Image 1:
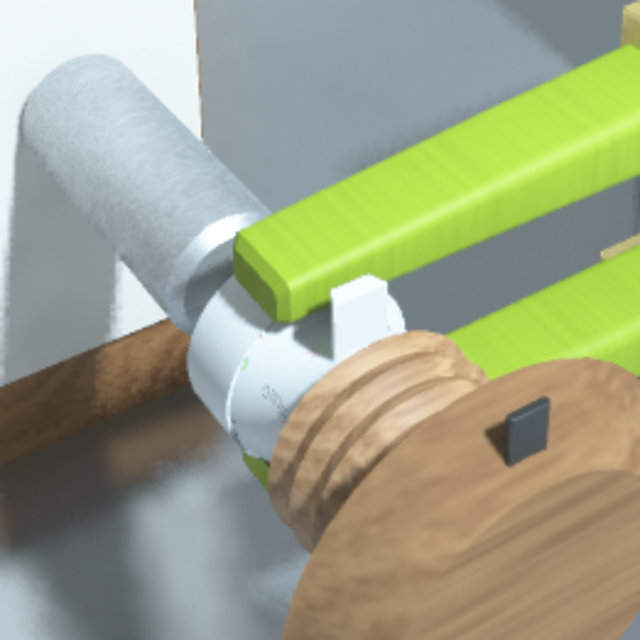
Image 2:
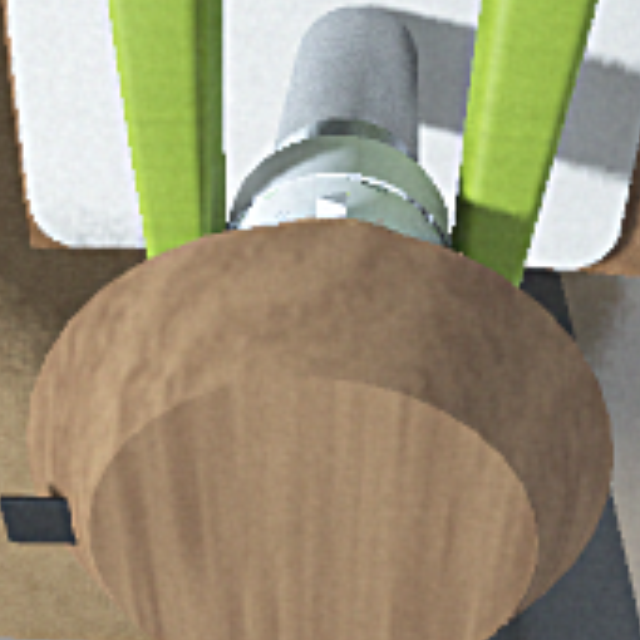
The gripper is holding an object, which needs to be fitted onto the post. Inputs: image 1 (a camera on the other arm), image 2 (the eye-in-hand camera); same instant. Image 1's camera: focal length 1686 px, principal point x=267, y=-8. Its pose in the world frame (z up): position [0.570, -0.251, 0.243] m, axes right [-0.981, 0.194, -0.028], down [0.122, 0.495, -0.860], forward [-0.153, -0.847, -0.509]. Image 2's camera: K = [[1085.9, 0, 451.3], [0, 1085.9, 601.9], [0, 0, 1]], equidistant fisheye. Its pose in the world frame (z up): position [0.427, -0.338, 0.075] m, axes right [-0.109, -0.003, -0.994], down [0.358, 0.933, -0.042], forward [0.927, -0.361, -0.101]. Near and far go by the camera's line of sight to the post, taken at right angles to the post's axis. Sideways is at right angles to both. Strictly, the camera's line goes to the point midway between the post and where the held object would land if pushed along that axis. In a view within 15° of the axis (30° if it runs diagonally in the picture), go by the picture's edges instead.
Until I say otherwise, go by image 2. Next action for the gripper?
It's lined up and straight, so push it straight on.
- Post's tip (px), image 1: x=236, y=283
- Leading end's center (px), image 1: x=276, y=327
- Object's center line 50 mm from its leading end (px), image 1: x=488, y=562
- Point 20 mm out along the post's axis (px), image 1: x=307, y=362
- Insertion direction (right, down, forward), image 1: [-0.51, -0.43, 0.75]
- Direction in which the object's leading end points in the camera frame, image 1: [-0.51, -0.43, 0.74]
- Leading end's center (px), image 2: x=338, y=233
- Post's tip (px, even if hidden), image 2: x=342, y=193
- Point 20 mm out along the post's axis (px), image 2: x=335, y=266
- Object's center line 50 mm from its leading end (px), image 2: x=316, y=491
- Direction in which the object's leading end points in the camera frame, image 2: [-0.04, -0.76, 0.65]
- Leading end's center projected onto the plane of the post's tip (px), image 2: x=342, y=193
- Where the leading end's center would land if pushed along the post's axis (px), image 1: x=236, y=283
